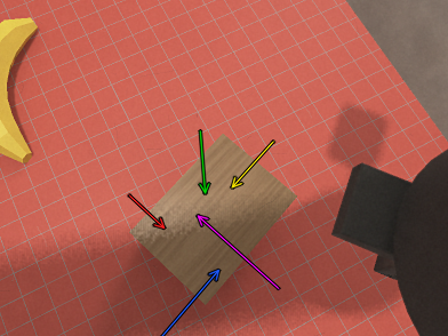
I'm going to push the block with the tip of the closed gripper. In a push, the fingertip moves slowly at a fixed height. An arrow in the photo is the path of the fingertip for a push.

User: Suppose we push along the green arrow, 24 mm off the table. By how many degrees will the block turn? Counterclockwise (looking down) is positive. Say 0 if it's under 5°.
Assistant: -10
